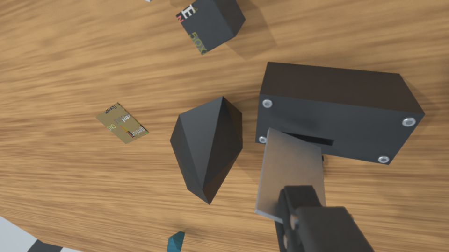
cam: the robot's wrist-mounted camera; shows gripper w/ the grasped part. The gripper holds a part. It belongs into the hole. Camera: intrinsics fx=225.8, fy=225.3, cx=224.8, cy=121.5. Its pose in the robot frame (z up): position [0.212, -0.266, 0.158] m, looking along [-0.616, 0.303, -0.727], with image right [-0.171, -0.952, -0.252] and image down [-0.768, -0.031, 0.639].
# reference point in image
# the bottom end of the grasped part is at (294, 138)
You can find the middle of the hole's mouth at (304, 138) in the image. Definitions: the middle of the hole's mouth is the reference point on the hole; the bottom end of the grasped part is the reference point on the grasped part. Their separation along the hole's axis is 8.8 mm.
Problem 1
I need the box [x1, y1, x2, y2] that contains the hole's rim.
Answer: [276, 131, 334, 145]
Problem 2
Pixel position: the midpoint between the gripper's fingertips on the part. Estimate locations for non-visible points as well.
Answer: (292, 204)
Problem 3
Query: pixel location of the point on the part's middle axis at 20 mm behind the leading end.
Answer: (293, 163)
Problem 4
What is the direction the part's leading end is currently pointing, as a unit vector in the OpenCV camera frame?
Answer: [0.25, -0.62, 0.74]
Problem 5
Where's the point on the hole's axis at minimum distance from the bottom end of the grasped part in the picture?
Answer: (304, 148)
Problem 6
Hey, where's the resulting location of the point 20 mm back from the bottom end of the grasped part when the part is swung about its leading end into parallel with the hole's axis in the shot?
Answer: (292, 163)
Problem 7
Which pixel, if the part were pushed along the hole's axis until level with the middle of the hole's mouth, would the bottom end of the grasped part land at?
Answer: (294, 129)
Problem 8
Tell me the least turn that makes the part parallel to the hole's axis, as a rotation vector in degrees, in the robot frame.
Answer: [0, -1, 0]
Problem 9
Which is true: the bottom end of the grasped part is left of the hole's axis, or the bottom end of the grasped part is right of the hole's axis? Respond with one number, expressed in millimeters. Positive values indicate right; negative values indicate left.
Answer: -6
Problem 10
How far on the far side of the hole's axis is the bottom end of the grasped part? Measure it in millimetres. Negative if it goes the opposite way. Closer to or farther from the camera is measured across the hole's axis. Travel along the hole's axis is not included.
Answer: -8
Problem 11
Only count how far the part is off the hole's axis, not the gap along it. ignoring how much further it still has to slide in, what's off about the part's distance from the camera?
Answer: it's too close
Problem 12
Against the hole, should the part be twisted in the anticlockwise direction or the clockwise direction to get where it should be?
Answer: anticlockwise
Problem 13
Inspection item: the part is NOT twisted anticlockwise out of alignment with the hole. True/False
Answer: True
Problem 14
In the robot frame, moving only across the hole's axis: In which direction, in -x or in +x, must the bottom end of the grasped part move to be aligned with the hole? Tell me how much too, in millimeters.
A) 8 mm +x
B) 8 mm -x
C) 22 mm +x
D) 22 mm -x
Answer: B
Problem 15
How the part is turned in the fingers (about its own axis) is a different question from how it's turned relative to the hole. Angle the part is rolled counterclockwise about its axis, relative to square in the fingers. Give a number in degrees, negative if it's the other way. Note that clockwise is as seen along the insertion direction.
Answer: -17
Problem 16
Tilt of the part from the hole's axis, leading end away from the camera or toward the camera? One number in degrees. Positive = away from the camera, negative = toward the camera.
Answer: 1
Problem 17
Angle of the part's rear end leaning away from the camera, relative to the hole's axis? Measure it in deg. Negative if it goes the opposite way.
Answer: -1
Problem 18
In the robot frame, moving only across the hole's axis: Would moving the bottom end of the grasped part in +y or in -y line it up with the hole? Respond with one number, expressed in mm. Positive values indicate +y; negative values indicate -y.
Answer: -6
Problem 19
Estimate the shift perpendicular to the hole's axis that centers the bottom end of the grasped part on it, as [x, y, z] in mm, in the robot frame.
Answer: [-7.5, -6.3, 0.0]
